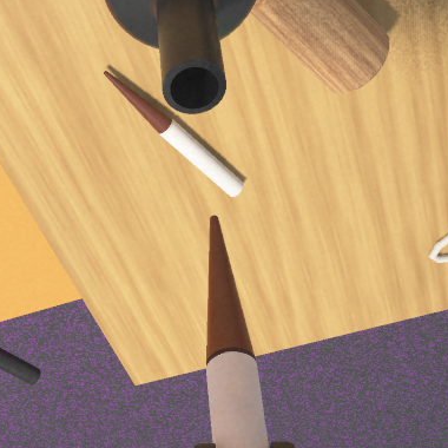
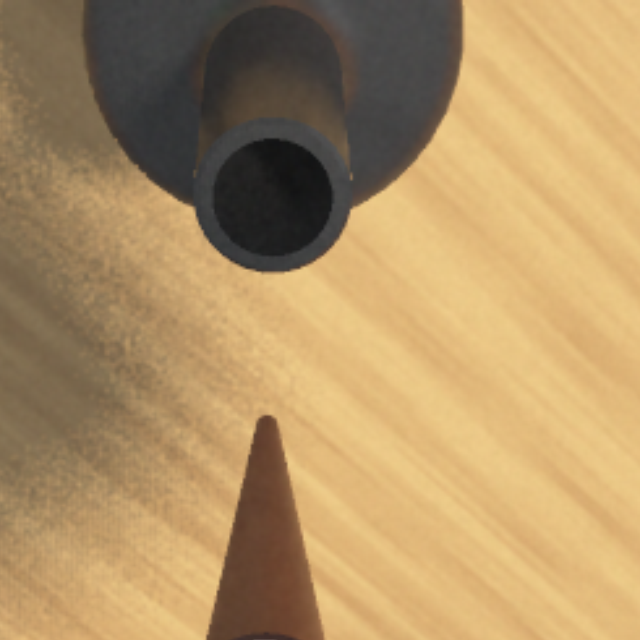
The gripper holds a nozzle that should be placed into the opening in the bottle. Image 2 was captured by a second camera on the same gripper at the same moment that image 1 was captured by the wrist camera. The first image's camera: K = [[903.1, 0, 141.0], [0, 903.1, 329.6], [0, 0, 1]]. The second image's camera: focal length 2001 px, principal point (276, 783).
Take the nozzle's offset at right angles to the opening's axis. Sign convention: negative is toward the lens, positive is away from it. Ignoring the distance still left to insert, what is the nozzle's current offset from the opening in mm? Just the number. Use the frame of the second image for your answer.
1.0
